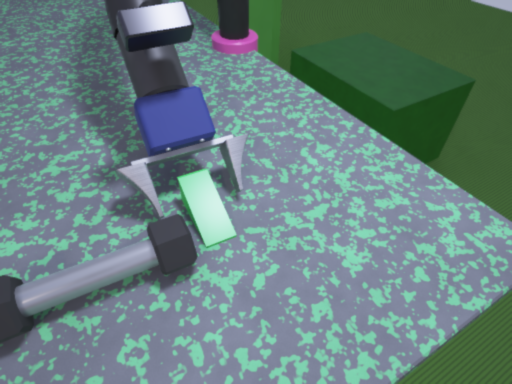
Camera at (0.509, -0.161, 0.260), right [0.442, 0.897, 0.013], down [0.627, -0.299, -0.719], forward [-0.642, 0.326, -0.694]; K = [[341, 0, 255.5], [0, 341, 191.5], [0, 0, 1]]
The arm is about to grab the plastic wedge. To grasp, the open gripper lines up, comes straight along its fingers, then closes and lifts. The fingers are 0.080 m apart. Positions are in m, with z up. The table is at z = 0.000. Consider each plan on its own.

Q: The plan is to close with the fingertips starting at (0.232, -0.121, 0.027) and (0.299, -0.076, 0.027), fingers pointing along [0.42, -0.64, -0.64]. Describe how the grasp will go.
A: It slips out of the fingers as they lift.

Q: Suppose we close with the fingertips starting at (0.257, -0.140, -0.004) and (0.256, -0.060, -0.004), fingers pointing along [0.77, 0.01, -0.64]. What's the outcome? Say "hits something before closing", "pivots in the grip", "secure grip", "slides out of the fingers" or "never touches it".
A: hits something before closing

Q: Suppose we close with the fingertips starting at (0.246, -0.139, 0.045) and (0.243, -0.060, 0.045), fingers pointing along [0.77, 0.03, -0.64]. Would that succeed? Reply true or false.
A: false
